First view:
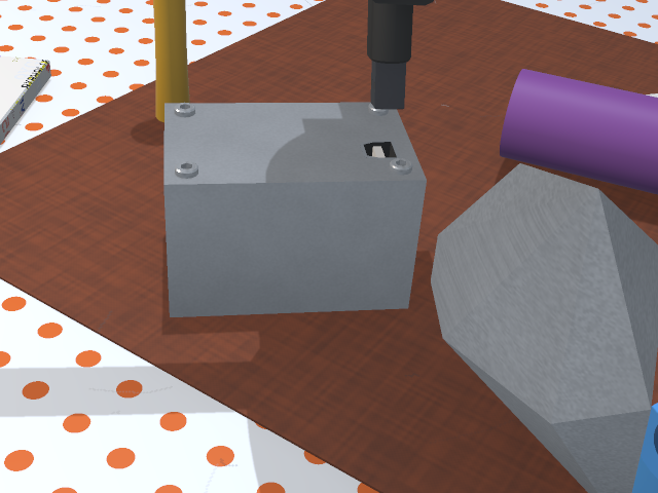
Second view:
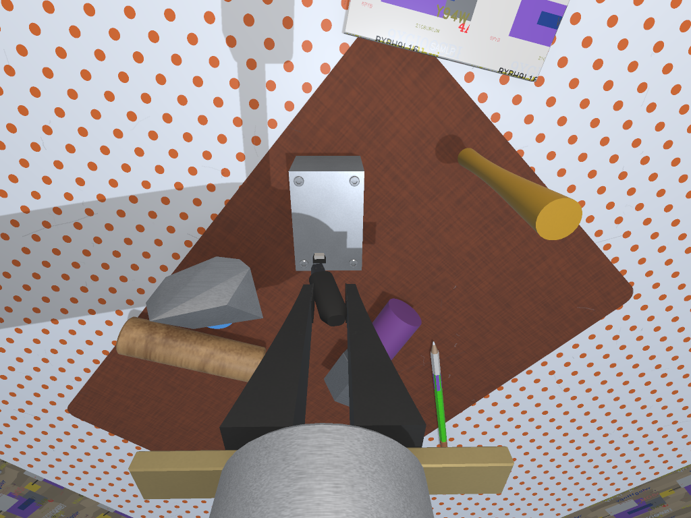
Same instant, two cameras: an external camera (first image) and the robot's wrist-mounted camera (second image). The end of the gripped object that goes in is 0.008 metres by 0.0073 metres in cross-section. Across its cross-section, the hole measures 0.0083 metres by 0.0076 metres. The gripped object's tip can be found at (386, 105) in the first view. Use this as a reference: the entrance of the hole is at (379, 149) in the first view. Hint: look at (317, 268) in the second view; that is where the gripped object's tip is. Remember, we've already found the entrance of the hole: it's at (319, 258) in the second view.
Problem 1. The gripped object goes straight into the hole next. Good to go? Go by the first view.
Not yet. Tilt the gripped object's tail end 4° right and 12° toward the camera, pivoting on its tip. Move the gripped object 1 mm left. Then guide it straight in.
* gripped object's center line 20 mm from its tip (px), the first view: (389, 25)
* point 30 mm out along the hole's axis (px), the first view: (391, 41)
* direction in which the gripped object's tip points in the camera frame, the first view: [-0.01, 0.92, 0.39]
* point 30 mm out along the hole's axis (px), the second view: (316, 283)
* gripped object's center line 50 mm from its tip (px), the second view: (334, 316)
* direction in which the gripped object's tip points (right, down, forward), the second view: [-0.24, -0.44, 0.87]
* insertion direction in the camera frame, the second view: [-0.02, -0.47, 0.88]
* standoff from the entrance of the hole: 13 mm
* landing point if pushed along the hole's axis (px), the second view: (318, 258)
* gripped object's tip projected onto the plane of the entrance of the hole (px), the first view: (381, 150)
